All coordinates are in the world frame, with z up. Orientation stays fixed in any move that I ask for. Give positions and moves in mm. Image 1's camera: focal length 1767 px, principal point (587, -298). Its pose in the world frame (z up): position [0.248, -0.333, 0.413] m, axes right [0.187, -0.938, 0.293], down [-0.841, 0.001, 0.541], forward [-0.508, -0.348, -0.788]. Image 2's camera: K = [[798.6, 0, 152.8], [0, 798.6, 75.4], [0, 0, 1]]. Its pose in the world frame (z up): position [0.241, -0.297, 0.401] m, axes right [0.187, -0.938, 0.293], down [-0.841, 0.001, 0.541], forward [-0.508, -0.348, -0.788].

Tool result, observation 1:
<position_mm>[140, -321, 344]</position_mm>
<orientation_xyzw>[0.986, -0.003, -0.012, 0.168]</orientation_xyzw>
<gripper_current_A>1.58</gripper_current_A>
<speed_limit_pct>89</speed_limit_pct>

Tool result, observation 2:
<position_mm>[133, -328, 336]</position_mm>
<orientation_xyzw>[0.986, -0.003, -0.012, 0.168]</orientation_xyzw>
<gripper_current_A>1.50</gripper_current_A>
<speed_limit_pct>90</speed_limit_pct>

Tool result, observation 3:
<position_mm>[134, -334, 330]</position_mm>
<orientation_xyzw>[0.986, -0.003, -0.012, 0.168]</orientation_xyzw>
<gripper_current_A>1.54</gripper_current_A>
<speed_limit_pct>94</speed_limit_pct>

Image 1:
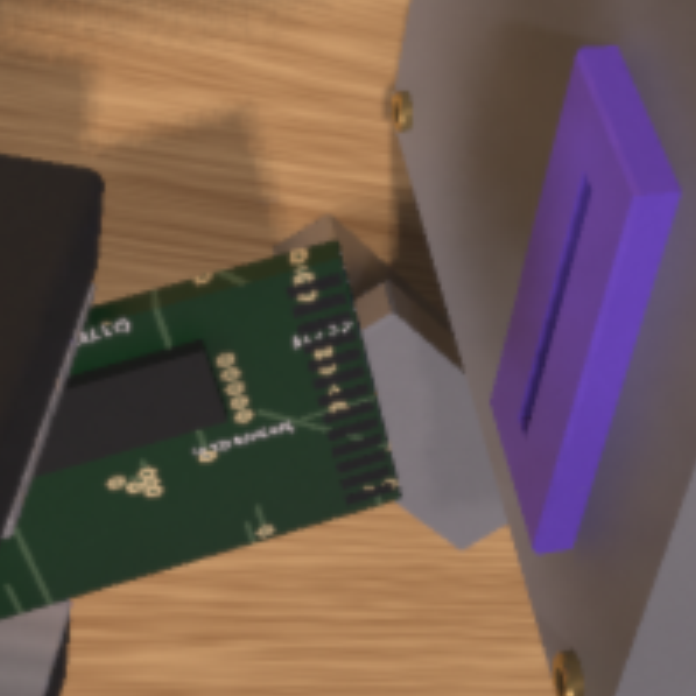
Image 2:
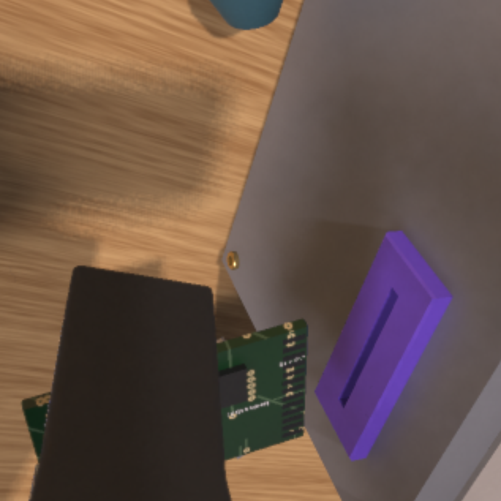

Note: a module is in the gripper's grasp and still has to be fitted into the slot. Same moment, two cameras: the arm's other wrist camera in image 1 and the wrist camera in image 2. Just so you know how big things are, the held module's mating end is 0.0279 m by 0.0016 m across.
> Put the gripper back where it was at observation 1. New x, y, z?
[140, -321, 344]
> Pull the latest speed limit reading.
94%
